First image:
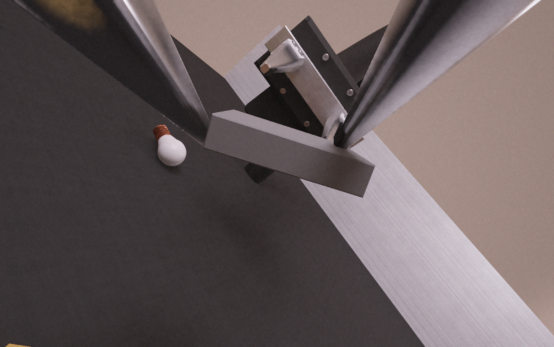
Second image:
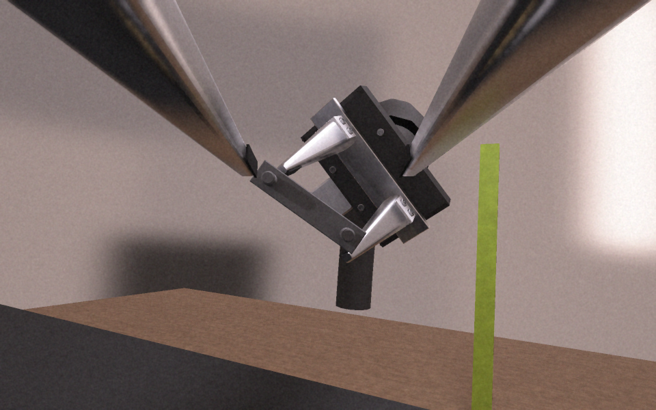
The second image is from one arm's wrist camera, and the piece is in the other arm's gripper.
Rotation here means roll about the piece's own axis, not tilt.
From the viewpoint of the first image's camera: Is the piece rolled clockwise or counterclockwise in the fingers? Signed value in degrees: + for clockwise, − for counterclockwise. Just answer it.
18
